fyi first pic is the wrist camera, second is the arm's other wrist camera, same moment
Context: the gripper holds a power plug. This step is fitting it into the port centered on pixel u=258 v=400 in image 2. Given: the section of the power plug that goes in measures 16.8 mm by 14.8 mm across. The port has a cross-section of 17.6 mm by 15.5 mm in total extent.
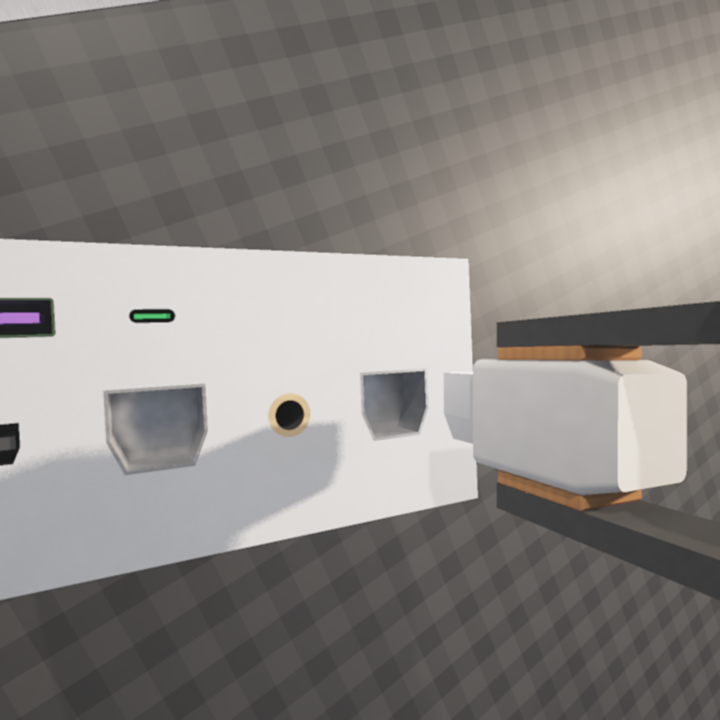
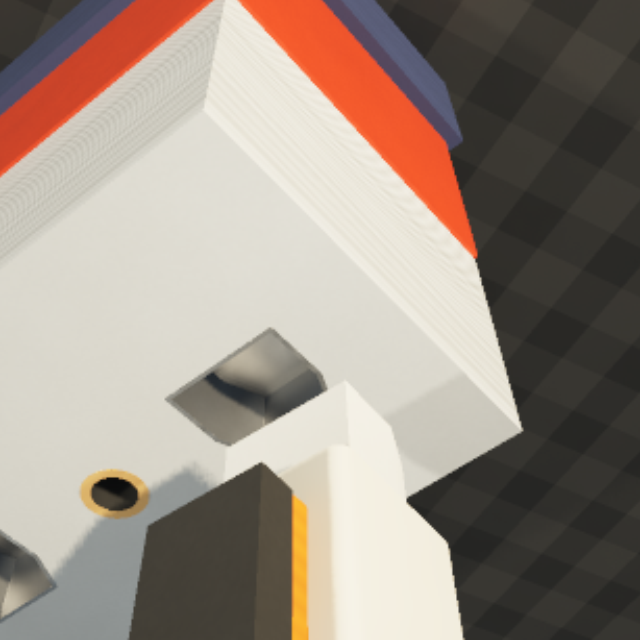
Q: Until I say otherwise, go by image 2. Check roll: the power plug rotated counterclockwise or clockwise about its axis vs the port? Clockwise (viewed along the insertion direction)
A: Clockwise

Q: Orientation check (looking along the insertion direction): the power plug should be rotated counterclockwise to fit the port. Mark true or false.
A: True

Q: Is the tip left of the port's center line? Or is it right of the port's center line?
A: Right

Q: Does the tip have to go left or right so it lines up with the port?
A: Left

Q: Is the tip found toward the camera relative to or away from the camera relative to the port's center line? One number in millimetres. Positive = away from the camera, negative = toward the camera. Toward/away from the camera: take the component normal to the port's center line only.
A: -7.5

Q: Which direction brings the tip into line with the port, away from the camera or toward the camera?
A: Away
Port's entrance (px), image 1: (396, 404)
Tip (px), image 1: (473, 404)
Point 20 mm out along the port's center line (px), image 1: (442, 412)
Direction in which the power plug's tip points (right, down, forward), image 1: [-0.42, 0.00, 0.91]
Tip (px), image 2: (323, 451)
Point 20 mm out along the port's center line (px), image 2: (252, 522)
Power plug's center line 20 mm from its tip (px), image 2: (328, 606)
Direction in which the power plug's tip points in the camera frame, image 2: [-0.01, -0.48, 0.88]
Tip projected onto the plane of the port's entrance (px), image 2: (320, 357)
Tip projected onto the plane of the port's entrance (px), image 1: (433, 398)

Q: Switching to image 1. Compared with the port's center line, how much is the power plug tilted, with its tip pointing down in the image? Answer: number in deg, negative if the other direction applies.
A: 0
